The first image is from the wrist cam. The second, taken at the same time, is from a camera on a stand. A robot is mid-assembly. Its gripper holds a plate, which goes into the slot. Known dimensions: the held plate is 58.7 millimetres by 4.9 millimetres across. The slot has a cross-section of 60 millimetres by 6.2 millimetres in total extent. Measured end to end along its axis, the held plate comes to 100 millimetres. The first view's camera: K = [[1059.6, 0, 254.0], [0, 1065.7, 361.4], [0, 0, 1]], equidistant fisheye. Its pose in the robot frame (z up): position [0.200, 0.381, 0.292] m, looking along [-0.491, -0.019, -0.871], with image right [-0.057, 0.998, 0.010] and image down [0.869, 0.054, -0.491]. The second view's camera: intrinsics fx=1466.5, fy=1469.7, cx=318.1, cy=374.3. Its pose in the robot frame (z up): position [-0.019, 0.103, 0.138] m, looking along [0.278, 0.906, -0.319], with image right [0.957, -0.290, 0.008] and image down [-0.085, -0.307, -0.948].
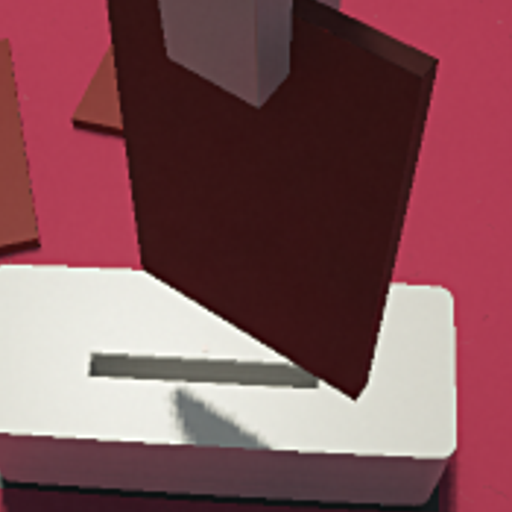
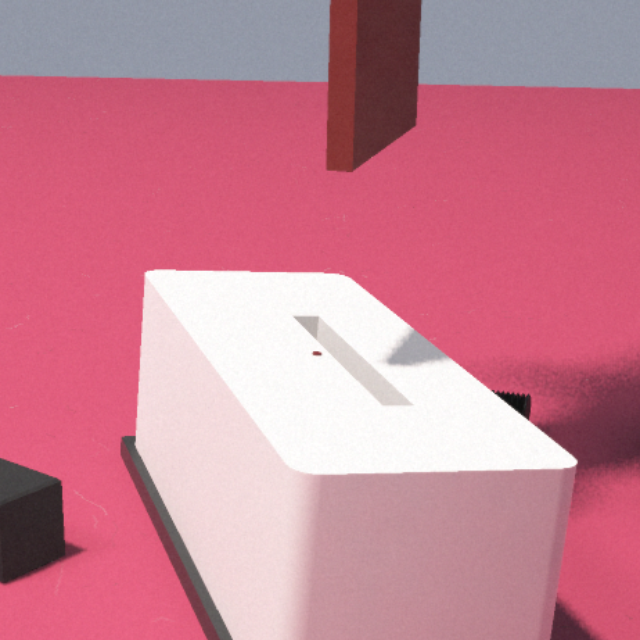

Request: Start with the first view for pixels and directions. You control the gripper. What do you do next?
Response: Swing the plate's rear end 4° closer to the camera, pivoting on its leading end. Twist it 32° counterclockwise, as seen from its rear end. Shift the plate 12.0 mm left and 7.1 mm farther from the camera. Then slide it straight in.
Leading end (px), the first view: (251, 326)
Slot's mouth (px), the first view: (203, 370)
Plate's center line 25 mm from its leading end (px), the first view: (252, 264)
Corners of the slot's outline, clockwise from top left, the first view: (91, 353), (319, 366), (318, 388), (88, 375)
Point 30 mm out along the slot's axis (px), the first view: (198, 318)
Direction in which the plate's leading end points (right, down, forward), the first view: [-0.01, 0.48, 0.88]
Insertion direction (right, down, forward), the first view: [-0.01, 0.41, 0.91]
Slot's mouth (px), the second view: (348, 354)
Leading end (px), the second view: (375, 146)
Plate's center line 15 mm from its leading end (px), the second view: (377, 68)
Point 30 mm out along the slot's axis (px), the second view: (363, 203)
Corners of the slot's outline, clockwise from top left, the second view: (291, 313), (319, 313), (417, 404), (384, 404)
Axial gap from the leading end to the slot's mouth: 38.9 mm
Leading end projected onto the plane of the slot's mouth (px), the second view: (355, 336)
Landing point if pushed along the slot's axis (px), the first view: (250, 393)
